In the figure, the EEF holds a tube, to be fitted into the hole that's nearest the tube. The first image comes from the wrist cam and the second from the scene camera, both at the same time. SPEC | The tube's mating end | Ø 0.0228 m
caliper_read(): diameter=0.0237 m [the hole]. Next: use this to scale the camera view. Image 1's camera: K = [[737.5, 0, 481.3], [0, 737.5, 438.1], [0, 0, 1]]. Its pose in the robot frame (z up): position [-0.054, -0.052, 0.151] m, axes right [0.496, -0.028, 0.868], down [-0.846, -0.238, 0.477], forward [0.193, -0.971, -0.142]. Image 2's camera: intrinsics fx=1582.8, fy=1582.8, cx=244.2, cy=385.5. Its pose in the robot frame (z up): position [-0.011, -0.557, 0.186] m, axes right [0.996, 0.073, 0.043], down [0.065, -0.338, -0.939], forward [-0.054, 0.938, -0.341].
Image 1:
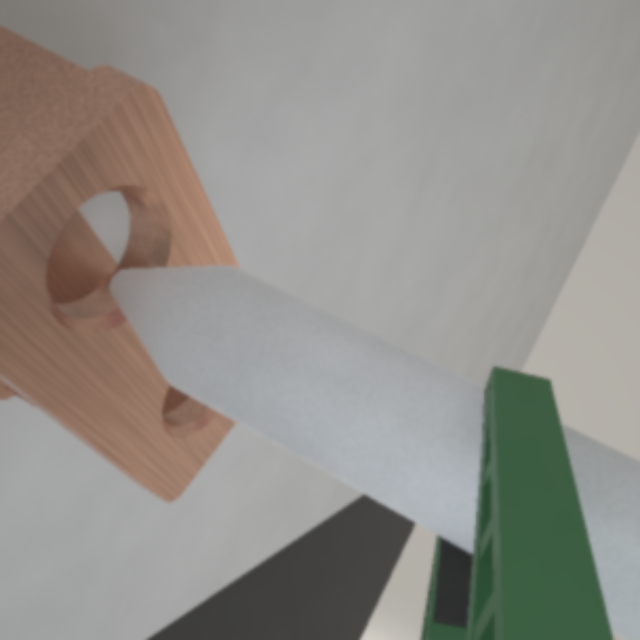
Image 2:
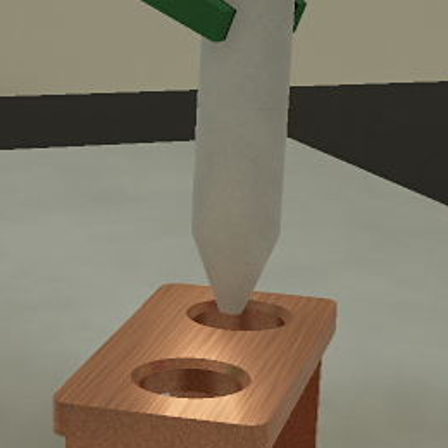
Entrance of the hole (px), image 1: [113, 262]
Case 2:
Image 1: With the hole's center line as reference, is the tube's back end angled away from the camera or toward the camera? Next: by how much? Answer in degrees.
Toward, 8°
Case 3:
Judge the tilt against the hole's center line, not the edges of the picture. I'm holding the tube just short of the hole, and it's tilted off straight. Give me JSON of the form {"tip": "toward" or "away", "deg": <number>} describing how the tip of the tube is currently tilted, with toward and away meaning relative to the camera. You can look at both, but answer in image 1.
{"tip": "away", "deg": 8}
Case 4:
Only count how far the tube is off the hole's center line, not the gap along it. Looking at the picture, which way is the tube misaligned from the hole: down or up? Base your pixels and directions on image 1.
Down
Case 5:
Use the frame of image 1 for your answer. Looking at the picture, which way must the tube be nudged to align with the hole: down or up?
Up
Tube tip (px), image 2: [230, 312]
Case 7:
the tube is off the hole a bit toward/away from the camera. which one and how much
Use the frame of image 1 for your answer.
away, 3.1 mm
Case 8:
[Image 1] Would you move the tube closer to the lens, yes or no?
Yes
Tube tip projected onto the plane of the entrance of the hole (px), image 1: [116, 280]
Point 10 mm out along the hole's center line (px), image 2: [241, 277]
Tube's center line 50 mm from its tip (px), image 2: [242, 115]
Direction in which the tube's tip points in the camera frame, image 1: [-0.86, -0.43, 0.28]
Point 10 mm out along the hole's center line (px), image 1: [160, 288]
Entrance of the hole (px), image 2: [239, 314]
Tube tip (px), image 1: [123, 284]
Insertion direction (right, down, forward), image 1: [-0.87, -0.48, 0.14]
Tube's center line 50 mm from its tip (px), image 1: [352, 403]
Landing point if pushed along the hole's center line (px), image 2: [230, 317]
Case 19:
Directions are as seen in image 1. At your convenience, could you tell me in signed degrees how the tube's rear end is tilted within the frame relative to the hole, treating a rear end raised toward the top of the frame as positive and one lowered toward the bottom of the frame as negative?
+2°
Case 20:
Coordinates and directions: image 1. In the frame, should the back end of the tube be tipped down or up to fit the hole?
down
